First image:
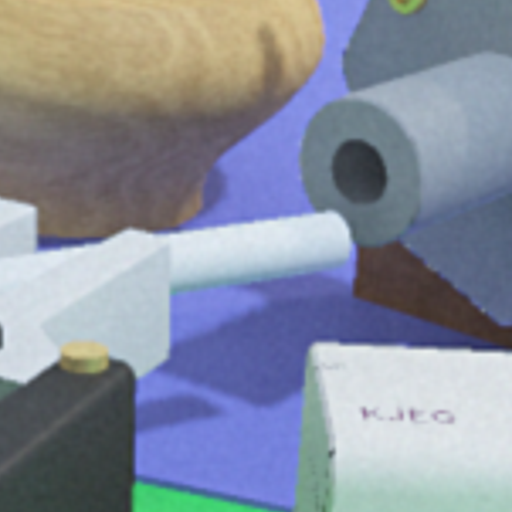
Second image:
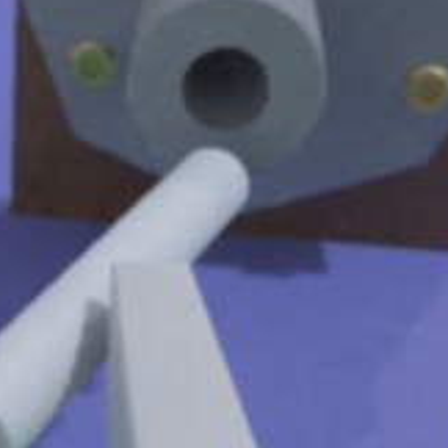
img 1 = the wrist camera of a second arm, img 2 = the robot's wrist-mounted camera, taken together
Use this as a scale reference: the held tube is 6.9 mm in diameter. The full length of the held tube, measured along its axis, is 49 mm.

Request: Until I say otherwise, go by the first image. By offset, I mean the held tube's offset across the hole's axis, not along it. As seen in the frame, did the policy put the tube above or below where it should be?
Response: Below
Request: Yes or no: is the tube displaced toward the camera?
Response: No
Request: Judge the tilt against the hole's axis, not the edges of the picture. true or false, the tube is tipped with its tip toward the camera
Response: true
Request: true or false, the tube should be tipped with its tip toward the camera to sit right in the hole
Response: false
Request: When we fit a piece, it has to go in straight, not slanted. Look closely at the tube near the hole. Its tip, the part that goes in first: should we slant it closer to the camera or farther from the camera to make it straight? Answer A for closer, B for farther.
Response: B
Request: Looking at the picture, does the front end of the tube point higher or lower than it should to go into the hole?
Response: lower
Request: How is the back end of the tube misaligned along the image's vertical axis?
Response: Tilted up
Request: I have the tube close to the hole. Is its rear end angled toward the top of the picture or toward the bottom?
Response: Top
